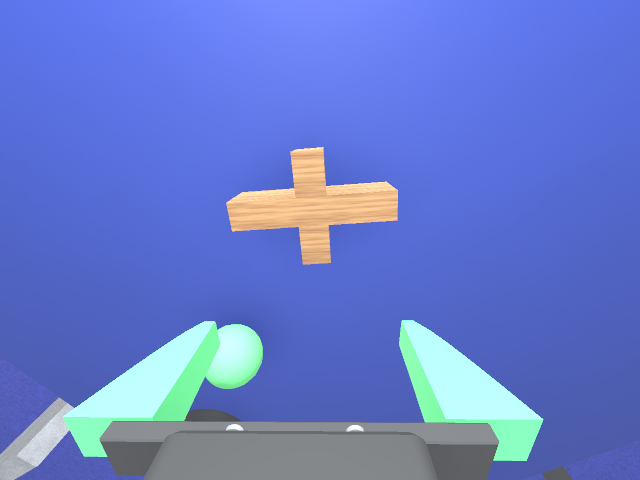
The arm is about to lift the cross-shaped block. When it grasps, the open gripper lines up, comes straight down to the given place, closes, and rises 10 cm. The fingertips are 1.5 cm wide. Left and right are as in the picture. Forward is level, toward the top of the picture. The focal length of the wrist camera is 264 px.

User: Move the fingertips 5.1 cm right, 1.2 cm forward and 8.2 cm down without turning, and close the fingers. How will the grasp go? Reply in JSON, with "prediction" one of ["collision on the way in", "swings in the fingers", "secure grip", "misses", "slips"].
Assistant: {"prediction": "collision on the way in"}

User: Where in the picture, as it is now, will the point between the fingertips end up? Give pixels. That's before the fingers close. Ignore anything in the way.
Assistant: [381, 246]

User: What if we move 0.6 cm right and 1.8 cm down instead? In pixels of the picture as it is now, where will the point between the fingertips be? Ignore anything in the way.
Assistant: [320, 310]

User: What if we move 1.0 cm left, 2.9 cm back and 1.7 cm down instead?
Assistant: [294, 351]

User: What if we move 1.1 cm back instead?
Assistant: [308, 351]

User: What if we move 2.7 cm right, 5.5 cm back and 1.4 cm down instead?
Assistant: [355, 390]

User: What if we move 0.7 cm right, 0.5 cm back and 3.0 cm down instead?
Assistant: [322, 304]

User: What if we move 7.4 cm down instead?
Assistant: [314, 264]

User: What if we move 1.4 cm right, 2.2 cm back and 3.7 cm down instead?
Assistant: [334, 320]

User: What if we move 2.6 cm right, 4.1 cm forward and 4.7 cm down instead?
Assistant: [354, 223]
